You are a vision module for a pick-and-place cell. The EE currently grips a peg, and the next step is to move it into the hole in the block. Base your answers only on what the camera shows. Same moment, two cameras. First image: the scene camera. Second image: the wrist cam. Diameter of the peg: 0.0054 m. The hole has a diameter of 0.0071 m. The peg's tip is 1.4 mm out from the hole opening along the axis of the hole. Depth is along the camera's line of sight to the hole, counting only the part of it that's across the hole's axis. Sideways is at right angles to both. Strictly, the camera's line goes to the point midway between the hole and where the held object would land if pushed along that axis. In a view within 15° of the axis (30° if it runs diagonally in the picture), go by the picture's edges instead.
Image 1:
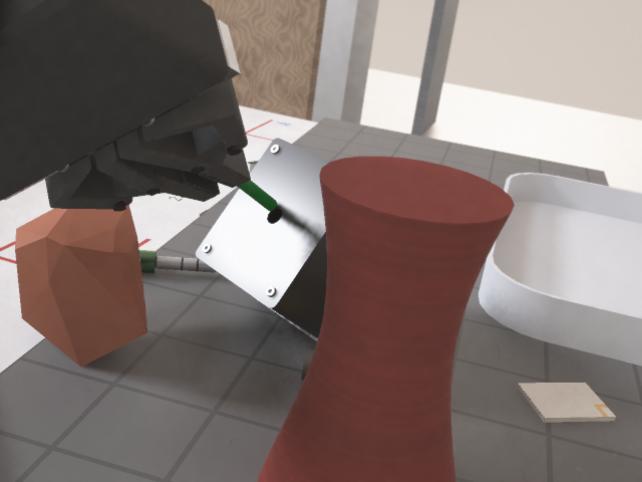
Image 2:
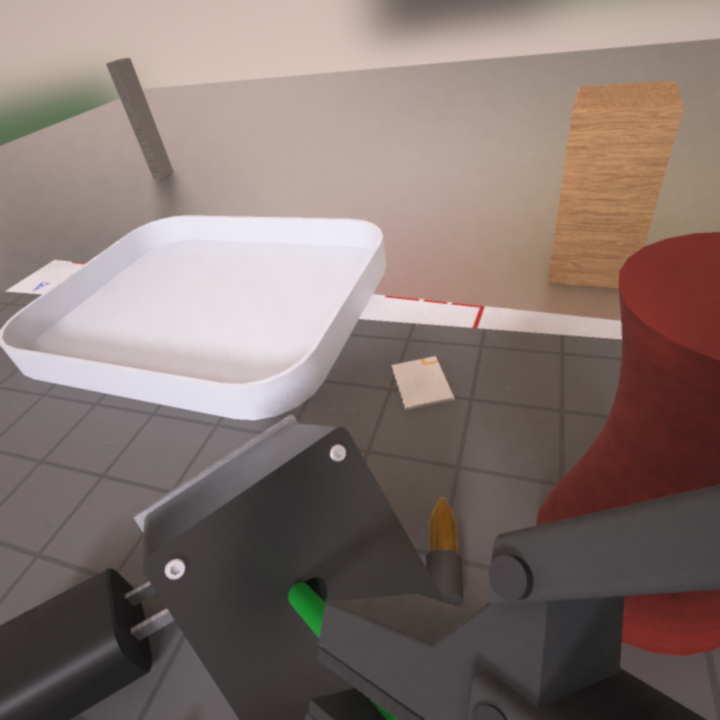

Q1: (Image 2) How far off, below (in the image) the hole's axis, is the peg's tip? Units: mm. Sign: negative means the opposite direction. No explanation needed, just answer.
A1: -0.9

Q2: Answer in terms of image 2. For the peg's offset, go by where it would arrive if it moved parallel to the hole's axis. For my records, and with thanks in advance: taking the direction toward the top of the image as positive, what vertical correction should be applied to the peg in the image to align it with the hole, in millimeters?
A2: -0.9 mm

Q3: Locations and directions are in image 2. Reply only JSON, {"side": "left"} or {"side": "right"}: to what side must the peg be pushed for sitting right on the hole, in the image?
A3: {"side": "right"}

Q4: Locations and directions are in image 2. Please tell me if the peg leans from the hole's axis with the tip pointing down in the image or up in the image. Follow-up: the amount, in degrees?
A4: 0°
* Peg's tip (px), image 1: (272, 205)
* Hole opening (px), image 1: (274, 215)
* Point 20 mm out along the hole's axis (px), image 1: (246, 192)
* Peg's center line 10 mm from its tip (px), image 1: (258, 194)
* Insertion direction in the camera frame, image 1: [0.51, 0.43, 0.75]
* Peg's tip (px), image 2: (299, 594)
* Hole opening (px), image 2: (314, 593)
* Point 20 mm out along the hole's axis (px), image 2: (345, 627)
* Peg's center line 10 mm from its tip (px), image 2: (313, 610)
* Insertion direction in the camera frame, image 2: [-0.39, 0.11, 0.91]
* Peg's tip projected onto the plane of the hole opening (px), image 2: (297, 592)
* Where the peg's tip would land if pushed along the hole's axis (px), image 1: (274, 207)
